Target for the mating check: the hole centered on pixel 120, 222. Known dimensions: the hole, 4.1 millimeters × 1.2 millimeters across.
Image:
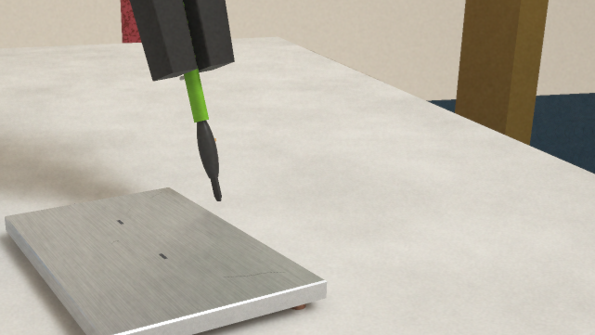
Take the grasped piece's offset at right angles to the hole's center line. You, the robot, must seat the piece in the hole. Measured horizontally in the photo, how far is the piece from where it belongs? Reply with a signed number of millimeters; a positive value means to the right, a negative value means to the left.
+33.6 mm
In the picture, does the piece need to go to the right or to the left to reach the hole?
It needs to go to the left.
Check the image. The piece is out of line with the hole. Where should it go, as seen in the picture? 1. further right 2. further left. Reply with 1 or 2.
2
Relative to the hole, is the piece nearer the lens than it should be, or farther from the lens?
Farther
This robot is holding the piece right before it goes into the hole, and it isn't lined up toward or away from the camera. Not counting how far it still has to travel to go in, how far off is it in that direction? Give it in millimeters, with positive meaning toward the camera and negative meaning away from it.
-16.9 mm
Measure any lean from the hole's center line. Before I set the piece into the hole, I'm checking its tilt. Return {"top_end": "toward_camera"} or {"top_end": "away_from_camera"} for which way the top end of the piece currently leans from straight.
{"top_end": "away_from_camera"}
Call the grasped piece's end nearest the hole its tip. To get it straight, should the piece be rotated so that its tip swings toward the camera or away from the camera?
Away from the camera
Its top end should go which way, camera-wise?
Toward the camera.
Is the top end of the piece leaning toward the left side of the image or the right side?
Left side
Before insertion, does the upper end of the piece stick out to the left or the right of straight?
left
